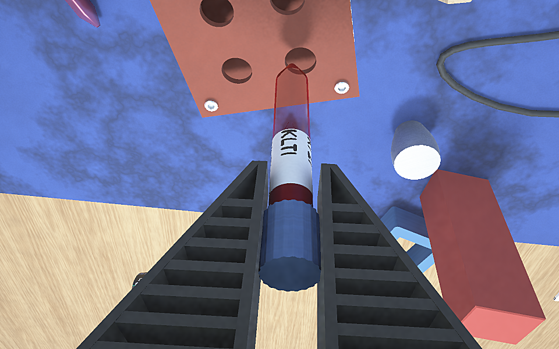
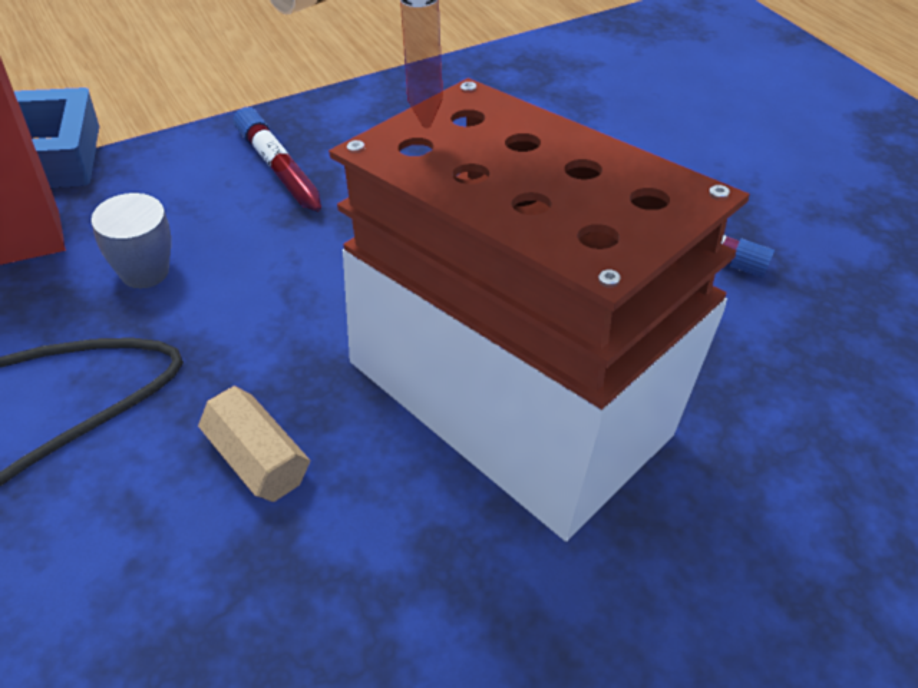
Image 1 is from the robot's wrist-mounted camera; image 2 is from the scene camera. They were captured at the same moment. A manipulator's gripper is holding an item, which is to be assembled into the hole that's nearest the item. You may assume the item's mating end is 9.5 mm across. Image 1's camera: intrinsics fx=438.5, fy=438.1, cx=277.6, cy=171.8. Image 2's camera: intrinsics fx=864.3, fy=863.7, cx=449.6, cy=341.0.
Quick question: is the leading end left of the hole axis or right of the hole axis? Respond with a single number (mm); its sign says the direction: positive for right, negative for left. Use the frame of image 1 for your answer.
-2.6
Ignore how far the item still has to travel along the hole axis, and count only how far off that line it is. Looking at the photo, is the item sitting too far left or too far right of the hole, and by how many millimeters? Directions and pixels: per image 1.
Too far left, 2.6 mm
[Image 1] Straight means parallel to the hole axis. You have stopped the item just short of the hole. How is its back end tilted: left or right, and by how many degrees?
Right, 2°
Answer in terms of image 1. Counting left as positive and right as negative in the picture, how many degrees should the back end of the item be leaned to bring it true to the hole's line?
2°
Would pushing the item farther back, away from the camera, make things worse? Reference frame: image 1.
No
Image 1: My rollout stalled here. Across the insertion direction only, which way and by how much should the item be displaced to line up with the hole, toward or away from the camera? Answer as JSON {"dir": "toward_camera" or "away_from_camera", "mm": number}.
{"dir": "away_from_camera", "mm": 2.5}
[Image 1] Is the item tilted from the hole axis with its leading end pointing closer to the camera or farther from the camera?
farther
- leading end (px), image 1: [291, 66]
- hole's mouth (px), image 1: [300, 61]
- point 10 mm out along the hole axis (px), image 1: [299, 80]
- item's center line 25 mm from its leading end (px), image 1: [291, 116]
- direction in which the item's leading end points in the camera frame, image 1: [0.03, -0.70, 0.72]
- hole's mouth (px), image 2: [415, 146]
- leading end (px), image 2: [426, 125]
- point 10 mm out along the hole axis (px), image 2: [413, 114]
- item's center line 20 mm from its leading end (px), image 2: [422, 58]
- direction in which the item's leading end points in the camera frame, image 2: [0.03, 0.68, 0.74]
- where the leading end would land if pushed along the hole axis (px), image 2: [428, 147]
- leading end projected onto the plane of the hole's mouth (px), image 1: [292, 54]
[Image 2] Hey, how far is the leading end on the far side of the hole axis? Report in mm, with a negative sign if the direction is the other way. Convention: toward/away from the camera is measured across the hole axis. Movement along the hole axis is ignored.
-0.9
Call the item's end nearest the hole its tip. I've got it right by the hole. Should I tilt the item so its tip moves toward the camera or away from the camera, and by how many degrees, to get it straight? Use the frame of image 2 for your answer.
Tip toward the camera, 4°
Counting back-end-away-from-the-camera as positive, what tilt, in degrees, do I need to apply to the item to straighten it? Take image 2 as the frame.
4 degrees
